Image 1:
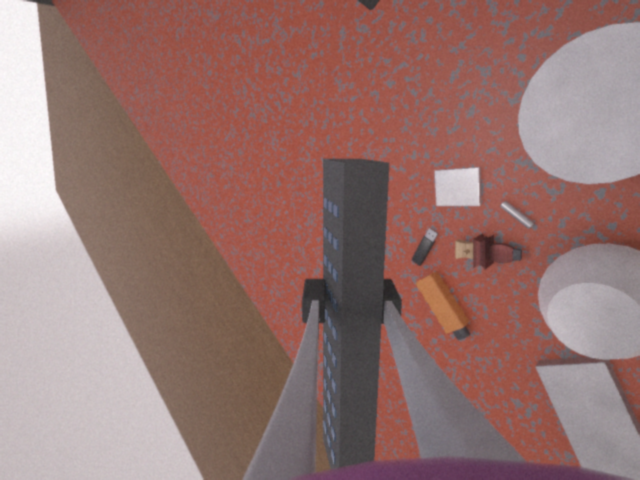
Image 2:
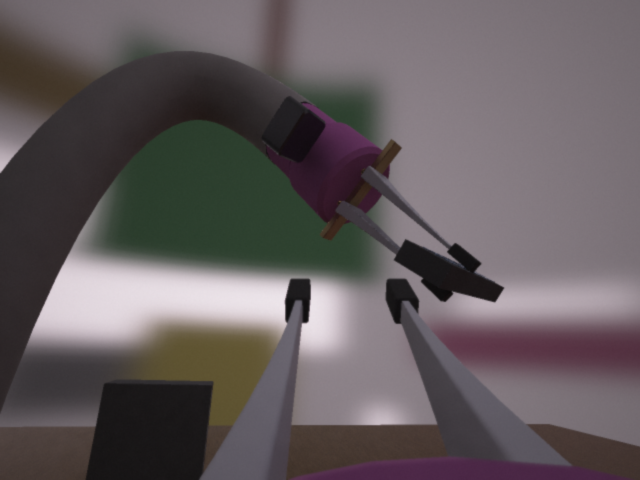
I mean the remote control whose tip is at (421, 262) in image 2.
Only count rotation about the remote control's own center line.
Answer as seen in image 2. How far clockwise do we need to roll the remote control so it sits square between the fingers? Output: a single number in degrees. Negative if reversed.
12

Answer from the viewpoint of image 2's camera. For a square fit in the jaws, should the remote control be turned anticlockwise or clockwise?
clockwise
